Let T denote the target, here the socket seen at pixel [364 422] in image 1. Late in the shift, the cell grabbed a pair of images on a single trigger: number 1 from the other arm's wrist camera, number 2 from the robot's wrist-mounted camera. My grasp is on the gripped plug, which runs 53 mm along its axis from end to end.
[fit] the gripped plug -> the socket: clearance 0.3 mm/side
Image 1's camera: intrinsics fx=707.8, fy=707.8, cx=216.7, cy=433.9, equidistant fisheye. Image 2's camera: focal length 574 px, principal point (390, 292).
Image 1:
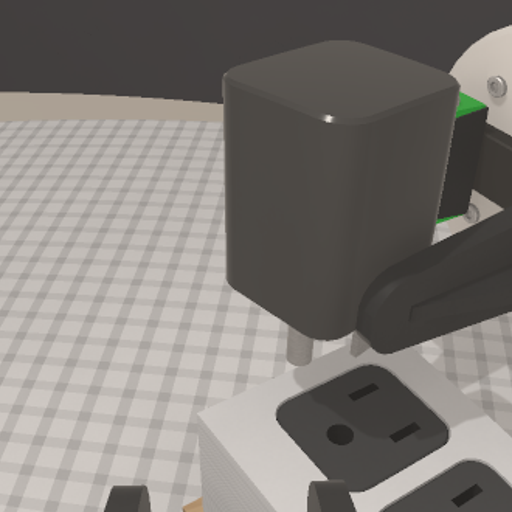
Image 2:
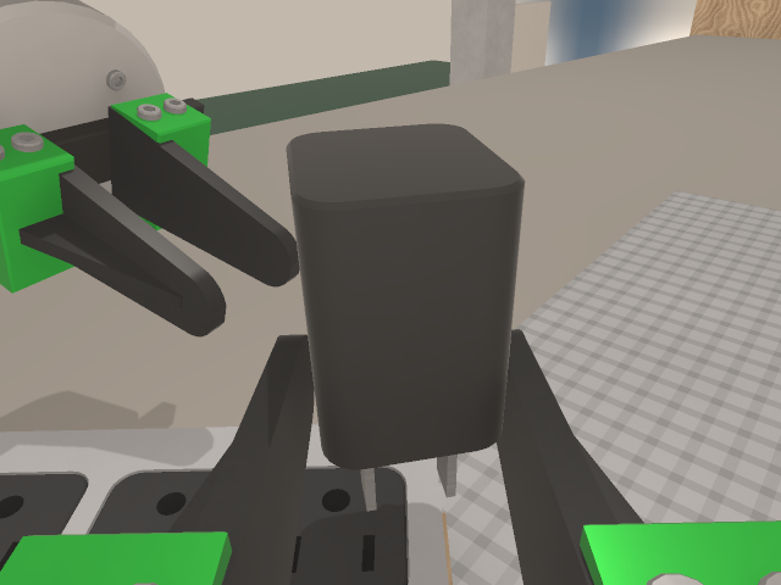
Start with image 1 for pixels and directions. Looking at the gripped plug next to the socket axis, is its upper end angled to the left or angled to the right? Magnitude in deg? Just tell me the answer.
0°
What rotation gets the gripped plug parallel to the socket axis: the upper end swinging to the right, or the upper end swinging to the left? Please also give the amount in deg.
0°
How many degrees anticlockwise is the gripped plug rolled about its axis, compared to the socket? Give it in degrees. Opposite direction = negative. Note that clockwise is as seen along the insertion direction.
10
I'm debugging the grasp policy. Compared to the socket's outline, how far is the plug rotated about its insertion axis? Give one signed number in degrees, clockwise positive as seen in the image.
-10°
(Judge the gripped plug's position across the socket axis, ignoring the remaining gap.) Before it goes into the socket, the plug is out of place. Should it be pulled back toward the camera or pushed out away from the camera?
Pulled back
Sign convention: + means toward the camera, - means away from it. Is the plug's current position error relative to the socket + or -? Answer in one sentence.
The error is -.
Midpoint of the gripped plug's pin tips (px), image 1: (320, 345)
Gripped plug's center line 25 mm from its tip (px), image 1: (331, 233)
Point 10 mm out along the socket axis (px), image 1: (371, 385)
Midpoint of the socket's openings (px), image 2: (333, 527)
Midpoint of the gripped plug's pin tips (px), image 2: (401, 466)
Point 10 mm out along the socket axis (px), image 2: (328, 487)
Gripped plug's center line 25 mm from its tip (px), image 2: (398, 344)
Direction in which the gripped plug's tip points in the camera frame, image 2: [0.03, 0.87, 0.50]
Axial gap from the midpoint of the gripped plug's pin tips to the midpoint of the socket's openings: 12 mm
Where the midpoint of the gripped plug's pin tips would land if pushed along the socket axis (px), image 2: (402, 513)
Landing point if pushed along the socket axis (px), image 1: (315, 388)
